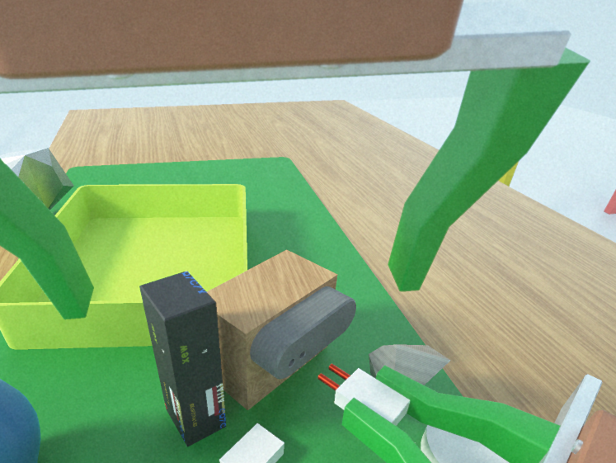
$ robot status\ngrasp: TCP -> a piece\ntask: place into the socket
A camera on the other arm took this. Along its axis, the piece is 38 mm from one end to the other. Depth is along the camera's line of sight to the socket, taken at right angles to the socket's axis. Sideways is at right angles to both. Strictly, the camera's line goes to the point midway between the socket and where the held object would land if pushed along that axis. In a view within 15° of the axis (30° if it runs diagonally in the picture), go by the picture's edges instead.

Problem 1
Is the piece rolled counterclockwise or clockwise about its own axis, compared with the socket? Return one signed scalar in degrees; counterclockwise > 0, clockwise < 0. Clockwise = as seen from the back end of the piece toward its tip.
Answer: 4

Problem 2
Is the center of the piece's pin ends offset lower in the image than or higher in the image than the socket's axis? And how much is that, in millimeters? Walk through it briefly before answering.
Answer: Tip at [325, 371], socket at [297, 358]
Gap along the axis ≈ 14.5 mm
Pushed straight in, it lands at [301, 355]
Its miss has a component of 5.0 px toward the top of the picture
Scale that way ≈ 2.07 px/mm
Offset = 5.0 / 2.07 = 2.4 mm
Answer: Higher, 2.4 mm

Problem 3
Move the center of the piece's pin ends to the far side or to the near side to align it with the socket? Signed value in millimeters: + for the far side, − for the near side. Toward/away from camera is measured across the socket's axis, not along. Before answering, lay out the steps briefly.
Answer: Tip at [325, 371], socket at [297, 358]
Gap along the axis ≈ 14.5 mm
Pushed straight in, it lands at [301, 355]
Its miss has a component of 1.7 px to the far side
Scale that way ≈ 0.89 px/mm
Offset = 1.7 / 0.89 = 1.9 mm
Answer: -1.9

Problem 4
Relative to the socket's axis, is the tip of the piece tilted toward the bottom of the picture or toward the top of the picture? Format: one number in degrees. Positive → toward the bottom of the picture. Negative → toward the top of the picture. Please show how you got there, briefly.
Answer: Tip at [325, 371]
30 mm back along its center line: [380, 408]
If it were straight, that would be at [380, 408]
The difference has a component of 0.0 px toward the top of the picture
At about 2.35 px/mm, that's 0.0 / 2.35 = 0.0 mm
Its back end leans asin(0.0 / 30) = 0° that way
Answer: 0

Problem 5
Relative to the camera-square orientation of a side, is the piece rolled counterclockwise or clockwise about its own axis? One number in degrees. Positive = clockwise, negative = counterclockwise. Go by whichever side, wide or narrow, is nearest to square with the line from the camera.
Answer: 35

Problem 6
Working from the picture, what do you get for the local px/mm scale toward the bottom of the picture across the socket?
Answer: 2.1
